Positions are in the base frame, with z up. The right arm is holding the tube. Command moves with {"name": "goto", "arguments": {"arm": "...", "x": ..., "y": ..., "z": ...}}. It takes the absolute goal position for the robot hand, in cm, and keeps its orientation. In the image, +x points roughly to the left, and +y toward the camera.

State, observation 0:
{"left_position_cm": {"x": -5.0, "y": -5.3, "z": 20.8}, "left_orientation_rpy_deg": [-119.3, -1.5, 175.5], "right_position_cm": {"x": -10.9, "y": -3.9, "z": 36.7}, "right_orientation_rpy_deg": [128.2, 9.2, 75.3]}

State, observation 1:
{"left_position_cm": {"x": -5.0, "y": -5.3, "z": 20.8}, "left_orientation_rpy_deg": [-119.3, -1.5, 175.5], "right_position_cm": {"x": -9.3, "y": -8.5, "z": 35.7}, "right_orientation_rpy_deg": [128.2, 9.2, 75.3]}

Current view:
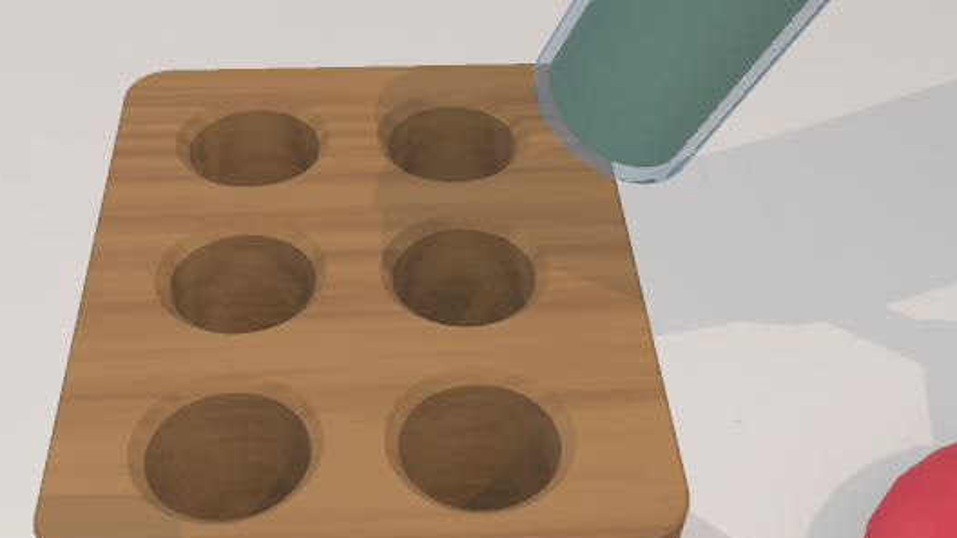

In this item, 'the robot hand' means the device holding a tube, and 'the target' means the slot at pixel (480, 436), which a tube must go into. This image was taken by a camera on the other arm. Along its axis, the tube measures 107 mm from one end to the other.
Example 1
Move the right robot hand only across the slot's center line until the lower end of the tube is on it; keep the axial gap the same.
{"name": "goto", "arguments": {"arm": "right", "x": -7.8, "y": -7.7, "z": 35.7}}
